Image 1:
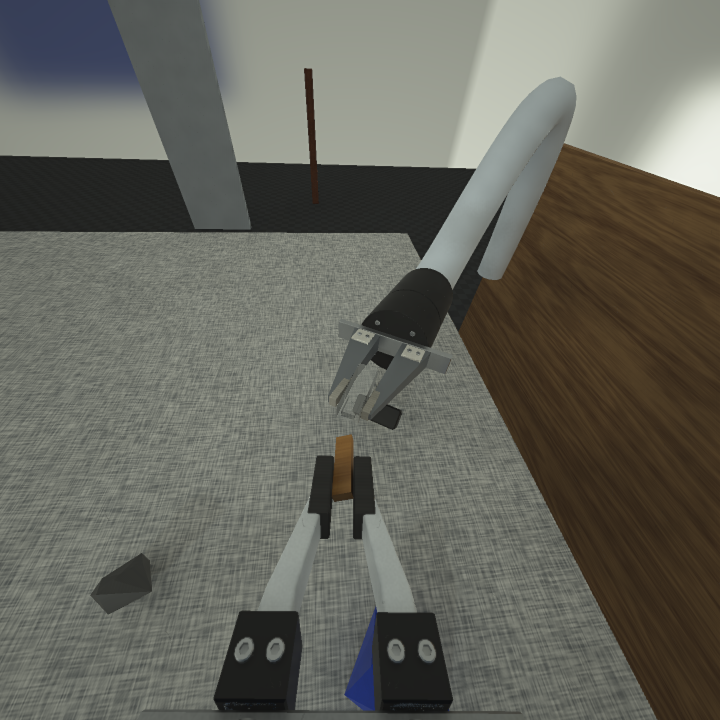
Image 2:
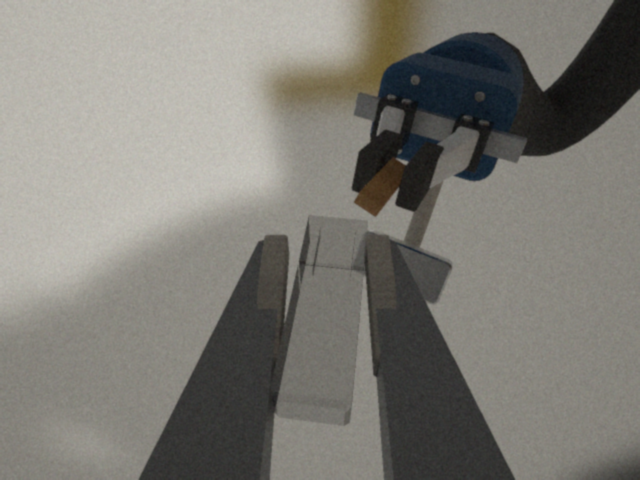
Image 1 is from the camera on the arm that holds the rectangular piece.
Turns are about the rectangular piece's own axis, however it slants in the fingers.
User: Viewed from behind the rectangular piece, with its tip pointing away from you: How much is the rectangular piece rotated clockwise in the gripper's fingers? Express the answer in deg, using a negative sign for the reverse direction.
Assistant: -16
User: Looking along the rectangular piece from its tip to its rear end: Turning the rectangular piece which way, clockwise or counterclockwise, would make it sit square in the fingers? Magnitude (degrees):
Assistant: Counterclockwise, 16°
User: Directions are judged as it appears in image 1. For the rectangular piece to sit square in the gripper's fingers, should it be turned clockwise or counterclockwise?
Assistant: Clockwise
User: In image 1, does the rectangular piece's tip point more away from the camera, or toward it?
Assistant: Away
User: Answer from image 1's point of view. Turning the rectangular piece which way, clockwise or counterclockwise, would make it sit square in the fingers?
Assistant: Clockwise
